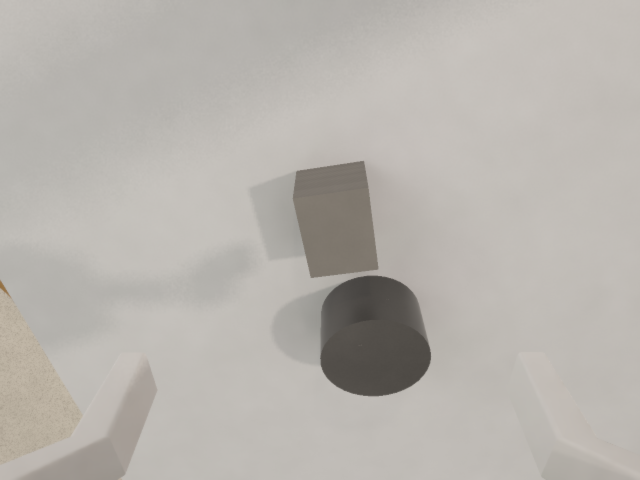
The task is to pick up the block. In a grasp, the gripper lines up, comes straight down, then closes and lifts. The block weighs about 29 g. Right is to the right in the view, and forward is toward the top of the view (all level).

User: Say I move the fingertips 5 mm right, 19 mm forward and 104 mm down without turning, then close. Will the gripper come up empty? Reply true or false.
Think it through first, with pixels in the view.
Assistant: Open fingertips: (230, 153) and (451, 150)
Their height above the table: 2 mm
Way in: clear.
The fingers overlap it by 24 mm from their tips.
They meet a corner or a slope.
That's too steep for friction to hold.
Answer: true
